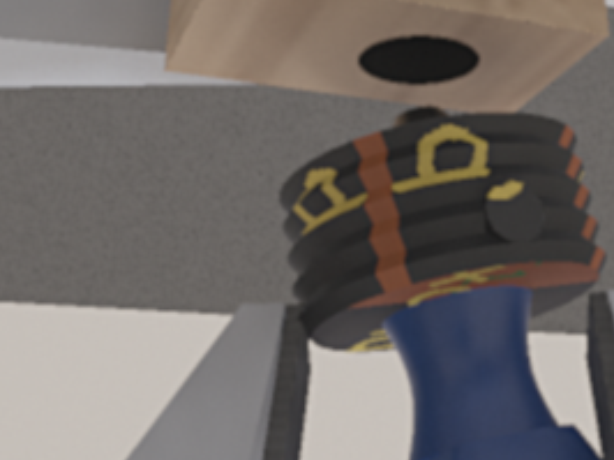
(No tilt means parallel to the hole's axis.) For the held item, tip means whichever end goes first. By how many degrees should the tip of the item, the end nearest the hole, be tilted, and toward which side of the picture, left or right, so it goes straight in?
10° to the right

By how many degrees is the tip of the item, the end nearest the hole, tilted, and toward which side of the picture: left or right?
10° to the left

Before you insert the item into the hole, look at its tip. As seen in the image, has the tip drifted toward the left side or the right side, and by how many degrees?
The left side, 10 degrees

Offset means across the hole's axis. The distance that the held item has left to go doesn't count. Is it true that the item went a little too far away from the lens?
Yes
